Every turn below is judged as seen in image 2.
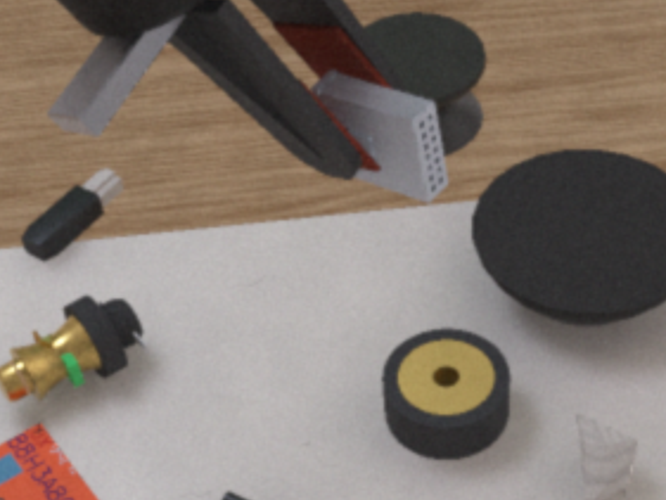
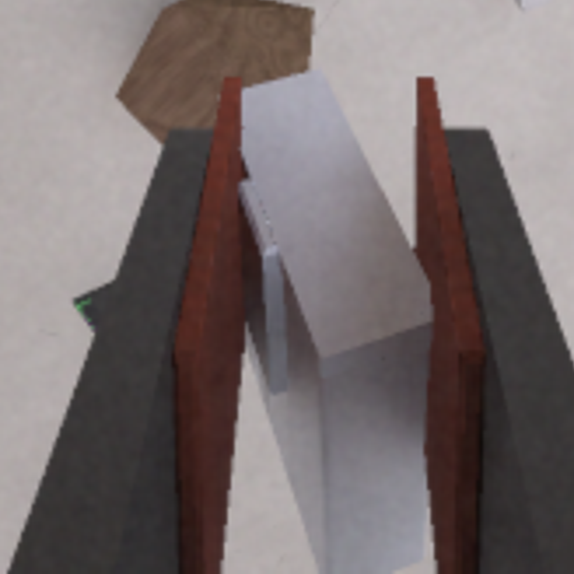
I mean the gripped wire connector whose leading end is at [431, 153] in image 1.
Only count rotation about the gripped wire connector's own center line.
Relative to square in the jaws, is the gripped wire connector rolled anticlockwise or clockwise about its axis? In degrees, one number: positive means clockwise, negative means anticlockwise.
-20

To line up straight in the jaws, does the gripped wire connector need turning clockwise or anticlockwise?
clockwise

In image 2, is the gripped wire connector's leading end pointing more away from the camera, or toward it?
away
